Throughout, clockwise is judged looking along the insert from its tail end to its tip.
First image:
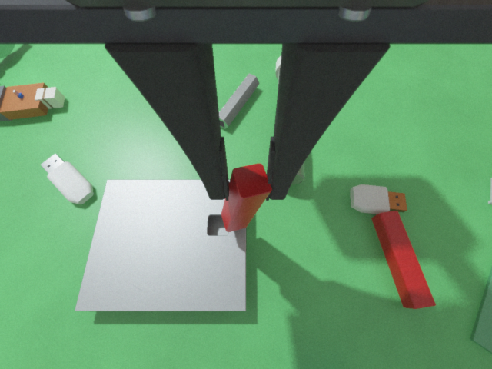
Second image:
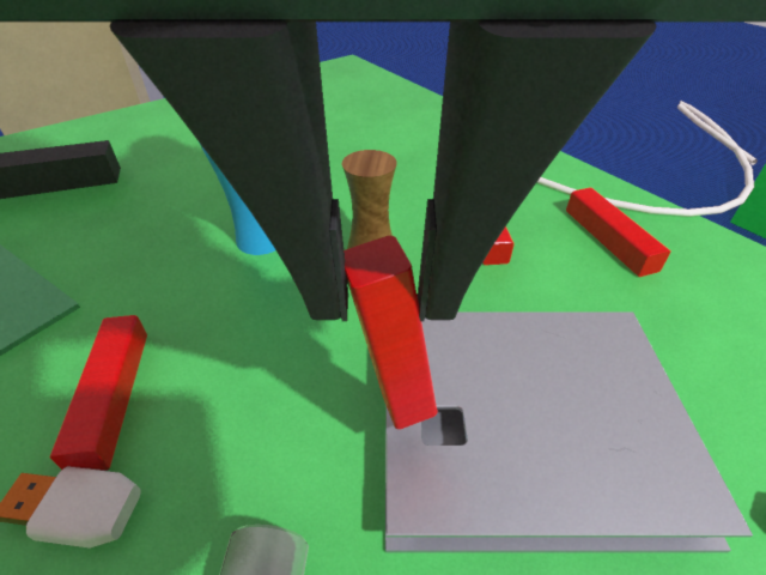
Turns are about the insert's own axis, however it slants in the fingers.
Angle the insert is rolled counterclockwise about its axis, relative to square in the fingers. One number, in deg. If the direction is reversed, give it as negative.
+18
